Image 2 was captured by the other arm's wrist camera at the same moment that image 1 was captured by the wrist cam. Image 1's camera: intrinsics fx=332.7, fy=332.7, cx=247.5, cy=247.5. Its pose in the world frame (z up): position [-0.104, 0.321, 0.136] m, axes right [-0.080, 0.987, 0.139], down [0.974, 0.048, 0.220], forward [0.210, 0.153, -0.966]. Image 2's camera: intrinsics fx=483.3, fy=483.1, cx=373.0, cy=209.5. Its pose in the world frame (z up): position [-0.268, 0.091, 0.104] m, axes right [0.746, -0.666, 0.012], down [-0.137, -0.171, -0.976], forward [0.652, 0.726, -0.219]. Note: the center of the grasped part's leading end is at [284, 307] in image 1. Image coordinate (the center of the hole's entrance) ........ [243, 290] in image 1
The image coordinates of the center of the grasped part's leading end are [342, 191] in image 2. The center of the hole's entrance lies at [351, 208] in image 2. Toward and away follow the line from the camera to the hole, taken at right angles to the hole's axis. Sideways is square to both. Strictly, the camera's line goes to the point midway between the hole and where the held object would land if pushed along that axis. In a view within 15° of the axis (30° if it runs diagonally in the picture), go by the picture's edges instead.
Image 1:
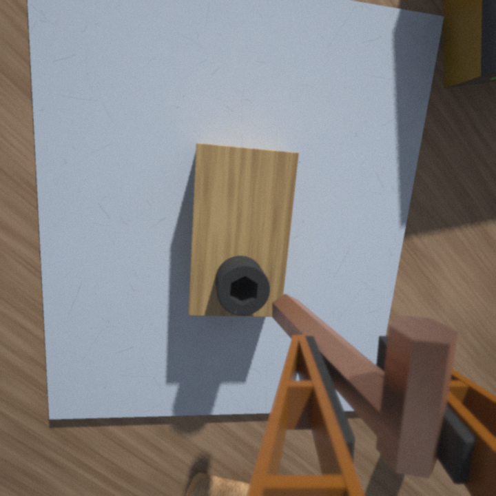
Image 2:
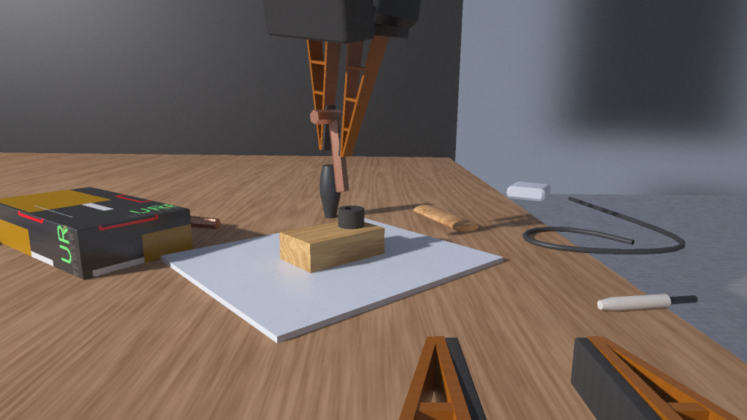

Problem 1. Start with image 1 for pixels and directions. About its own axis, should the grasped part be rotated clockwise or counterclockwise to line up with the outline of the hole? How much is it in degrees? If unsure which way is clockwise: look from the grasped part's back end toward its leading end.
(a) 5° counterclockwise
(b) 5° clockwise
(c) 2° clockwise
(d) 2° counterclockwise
b
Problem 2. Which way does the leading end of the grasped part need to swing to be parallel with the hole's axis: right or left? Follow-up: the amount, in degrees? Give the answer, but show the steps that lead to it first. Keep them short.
Leading end at [284, 307]
50 mm back along its center line: [404, 424]
If it were straight, that would be at [360, 430]
The difference has a component of 43.6 px right
At about 6.15 px/mm, that's 43.6 / 6.15 = 7.1 mm
Its back end leans asin(7.1 / 50) = 8° that way, so its leading end points left
So: right, 8°
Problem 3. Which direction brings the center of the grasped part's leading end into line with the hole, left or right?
left
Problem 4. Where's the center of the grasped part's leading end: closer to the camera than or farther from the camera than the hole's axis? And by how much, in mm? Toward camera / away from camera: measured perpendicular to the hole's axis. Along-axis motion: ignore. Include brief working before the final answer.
Image 1: leading end at [284, 307], hole at [243, 290]
Image 2: leading end at [342, 191], hole at [351, 208]
Let g be the gap along the axis, d the offset away from image 1's camera, and s the offset to the right in image 1
s ≈ 9.0 mm
In image 1 it looks 8.9 mm out along the axis: 0.36 g + 0.93 d - 0.1 s = 8.9
In image 2 it looks 11.3 mm out along the axis: 0.98 g + 0.2 d + 0.08 s = 11.3
Solving: g = 9.4 mm, d = 6.9 mm
So: farther, 6.9 mm
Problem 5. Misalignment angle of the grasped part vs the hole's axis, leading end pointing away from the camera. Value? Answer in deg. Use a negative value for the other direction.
-5
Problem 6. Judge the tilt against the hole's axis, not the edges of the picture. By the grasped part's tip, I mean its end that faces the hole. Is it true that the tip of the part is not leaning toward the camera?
No
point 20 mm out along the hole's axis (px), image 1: [253, 316]
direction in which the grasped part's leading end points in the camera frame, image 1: [-0.30, -0.22, 0.93]
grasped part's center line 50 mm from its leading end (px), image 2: [334, 118]
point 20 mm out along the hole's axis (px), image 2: [351, 178]
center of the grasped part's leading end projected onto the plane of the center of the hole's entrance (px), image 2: [342, 205]
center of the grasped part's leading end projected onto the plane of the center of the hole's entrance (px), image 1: [277, 296]
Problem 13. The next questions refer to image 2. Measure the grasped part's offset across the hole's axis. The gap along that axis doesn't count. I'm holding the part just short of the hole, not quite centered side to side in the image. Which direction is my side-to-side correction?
Rightward.
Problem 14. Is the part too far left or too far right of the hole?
left
